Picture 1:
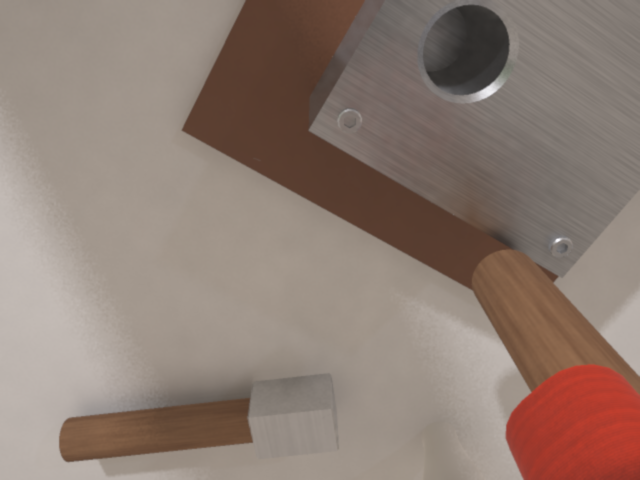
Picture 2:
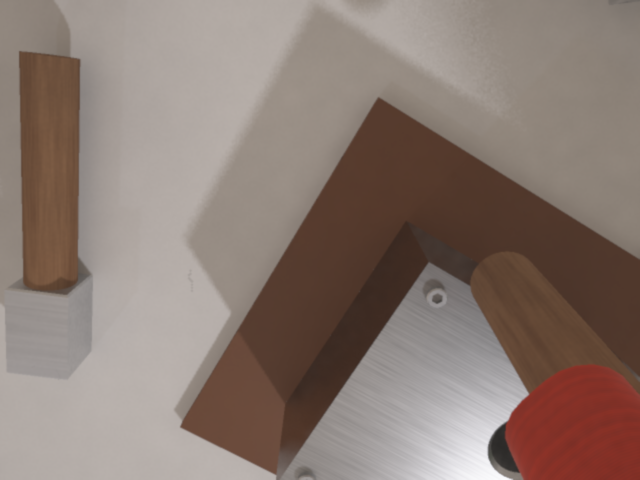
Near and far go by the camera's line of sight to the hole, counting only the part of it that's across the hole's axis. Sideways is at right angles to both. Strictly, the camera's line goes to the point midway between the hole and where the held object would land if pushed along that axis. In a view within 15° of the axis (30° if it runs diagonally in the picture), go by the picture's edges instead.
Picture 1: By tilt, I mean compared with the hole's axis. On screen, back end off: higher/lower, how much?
Higher, 4°
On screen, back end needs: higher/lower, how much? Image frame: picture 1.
Lower, 4°
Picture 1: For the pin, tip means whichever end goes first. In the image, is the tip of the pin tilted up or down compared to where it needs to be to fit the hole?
down
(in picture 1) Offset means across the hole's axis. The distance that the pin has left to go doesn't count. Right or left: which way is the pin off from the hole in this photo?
It's off to the right.
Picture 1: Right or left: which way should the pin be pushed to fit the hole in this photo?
It should be pushed to the left.
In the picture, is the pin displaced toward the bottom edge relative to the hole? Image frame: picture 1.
Yes
